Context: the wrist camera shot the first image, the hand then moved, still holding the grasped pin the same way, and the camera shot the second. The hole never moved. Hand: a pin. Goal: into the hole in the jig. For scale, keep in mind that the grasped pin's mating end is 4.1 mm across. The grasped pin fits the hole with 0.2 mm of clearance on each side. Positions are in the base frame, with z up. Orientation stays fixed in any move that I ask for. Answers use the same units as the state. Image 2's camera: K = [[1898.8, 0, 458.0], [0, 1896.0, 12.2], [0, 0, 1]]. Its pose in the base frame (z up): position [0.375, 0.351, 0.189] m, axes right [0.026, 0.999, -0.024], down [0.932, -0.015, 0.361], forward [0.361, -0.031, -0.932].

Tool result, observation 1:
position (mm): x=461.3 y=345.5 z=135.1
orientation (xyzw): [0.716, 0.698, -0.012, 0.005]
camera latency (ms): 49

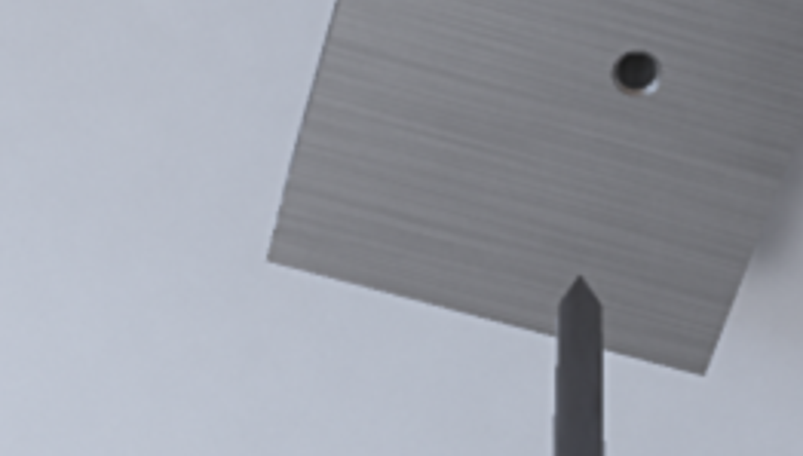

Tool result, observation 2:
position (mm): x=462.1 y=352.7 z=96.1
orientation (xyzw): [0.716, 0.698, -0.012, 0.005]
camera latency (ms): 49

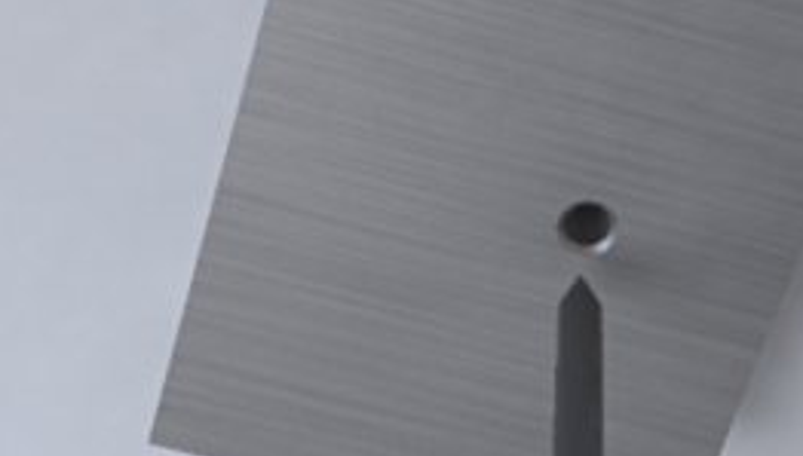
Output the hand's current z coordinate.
96.1 mm
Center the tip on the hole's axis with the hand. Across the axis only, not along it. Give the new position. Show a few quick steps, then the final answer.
Now at x=462.1 y=352.7 z=96.1
Move by x=-3.9 y=0.8 z=0.0
x: 462.1 - 3.9 = 458.2
y: 352.7 + 0.8 = 353.5
z: 96.1 + 0.0 = 96.1
So: x=458.2 y=353.5 z=96.1
